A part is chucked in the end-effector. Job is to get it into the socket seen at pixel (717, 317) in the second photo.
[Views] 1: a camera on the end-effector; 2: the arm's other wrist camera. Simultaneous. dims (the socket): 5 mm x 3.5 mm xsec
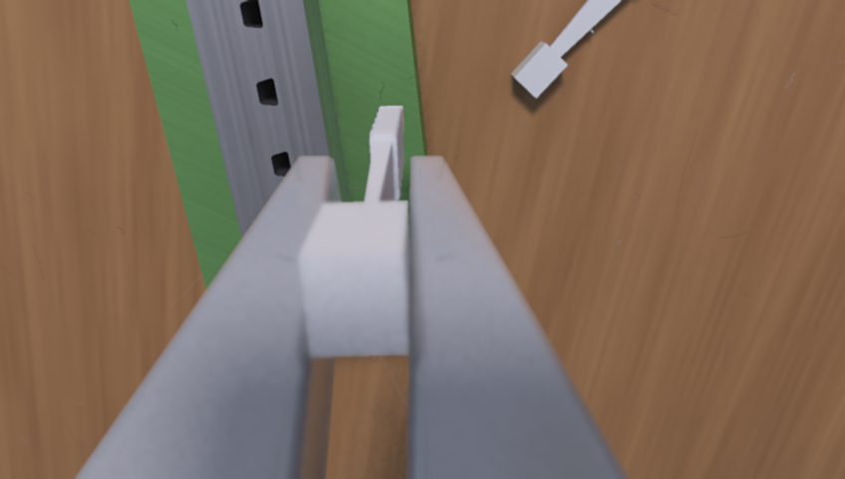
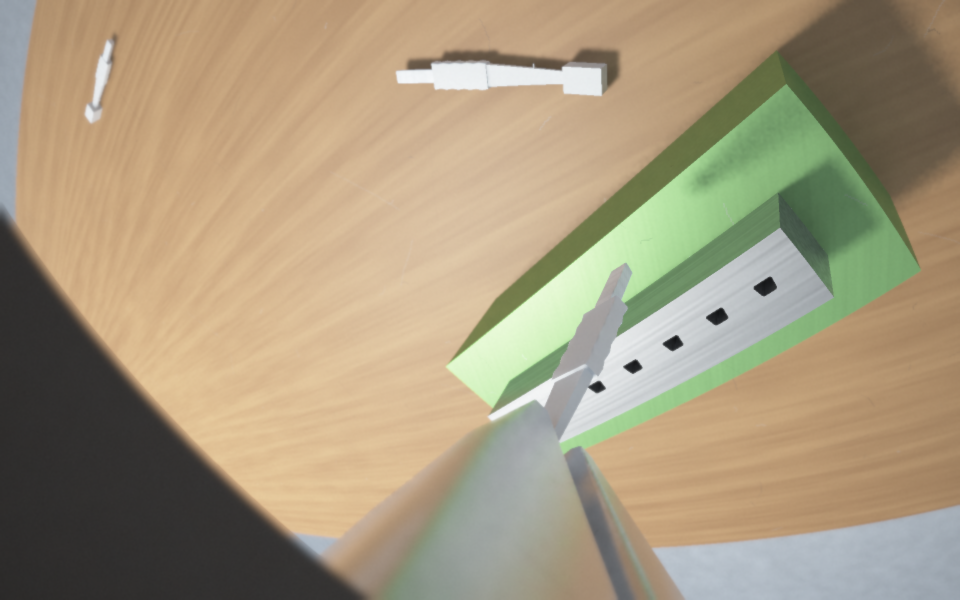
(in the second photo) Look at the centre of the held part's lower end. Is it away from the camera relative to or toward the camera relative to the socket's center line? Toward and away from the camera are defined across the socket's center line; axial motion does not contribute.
toward
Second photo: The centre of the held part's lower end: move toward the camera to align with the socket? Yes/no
no
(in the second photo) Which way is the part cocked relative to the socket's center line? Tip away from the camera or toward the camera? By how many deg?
0.0 degrees
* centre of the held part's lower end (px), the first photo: (395, 118)
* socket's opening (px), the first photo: (281, 164)
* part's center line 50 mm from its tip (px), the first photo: (376, 209)
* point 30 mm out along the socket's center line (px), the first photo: (238, 218)
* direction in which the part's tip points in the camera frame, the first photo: [0.00, -0.37, 0.93]
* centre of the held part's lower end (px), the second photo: (622, 271)
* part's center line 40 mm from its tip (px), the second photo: (562, 403)
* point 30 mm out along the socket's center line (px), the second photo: (699, 414)
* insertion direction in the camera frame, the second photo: [0.43, -0.57, 0.70]
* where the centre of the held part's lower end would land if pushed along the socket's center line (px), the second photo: (626, 261)
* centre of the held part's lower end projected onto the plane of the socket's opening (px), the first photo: (396, 114)
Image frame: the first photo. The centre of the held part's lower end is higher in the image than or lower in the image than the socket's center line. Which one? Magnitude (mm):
higher, 10 mm
